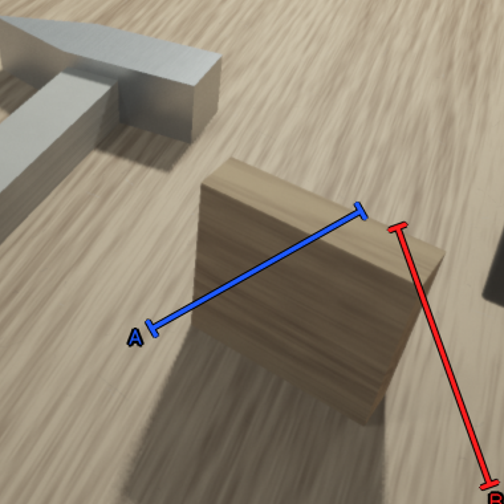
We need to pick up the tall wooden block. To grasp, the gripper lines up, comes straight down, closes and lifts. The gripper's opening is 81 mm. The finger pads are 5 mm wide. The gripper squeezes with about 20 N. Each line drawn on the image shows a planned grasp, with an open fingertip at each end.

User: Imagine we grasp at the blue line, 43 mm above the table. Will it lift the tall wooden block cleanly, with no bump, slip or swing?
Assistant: Yes.
